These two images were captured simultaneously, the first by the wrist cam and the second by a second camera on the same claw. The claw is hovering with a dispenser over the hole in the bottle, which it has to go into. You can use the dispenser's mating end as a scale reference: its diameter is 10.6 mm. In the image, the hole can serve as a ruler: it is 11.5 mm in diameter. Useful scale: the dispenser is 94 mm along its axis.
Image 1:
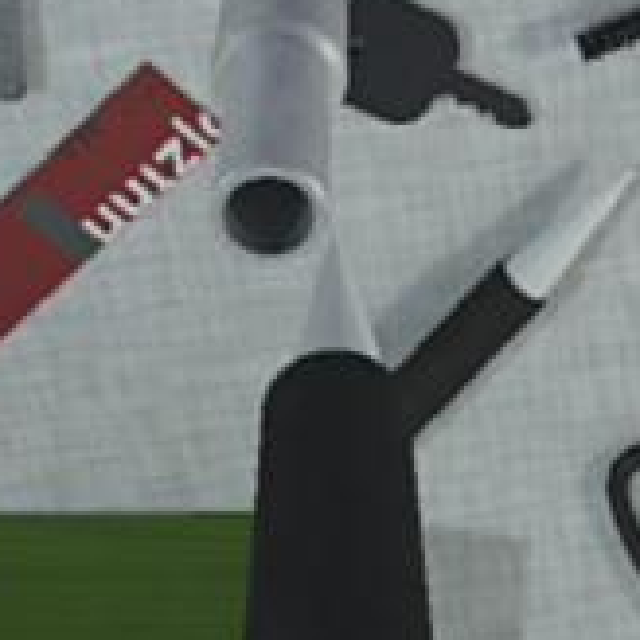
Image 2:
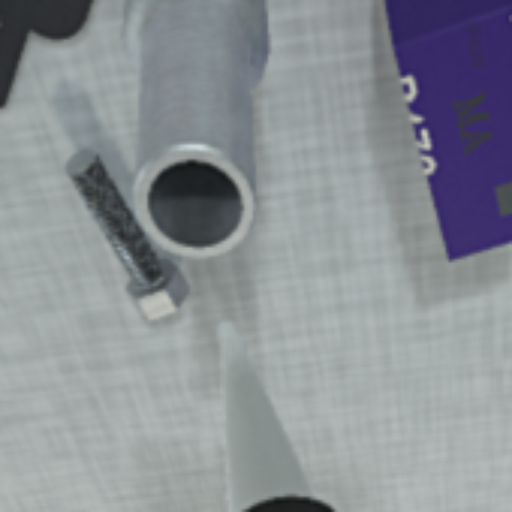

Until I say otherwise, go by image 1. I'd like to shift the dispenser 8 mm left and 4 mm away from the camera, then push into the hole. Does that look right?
Not yet. Tilt the dispenser's back end 9° away from the camera, pivoting on its tip. Then make that move, and slide it straight in.
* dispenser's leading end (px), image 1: (333, 251)
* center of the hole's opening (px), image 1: (268, 216)
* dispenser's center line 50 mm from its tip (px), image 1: (336, 519)
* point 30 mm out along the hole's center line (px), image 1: (257, 373)
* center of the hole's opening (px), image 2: (195, 205)
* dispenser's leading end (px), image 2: (227, 328)
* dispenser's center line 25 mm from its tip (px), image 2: (265, 475)
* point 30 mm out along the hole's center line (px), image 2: (194, 371)
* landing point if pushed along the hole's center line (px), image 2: (225, 263)
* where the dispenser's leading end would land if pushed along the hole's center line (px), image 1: (333, 192)

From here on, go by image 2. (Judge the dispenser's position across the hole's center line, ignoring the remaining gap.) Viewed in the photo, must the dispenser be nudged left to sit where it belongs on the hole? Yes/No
Yes

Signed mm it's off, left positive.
-4 mm
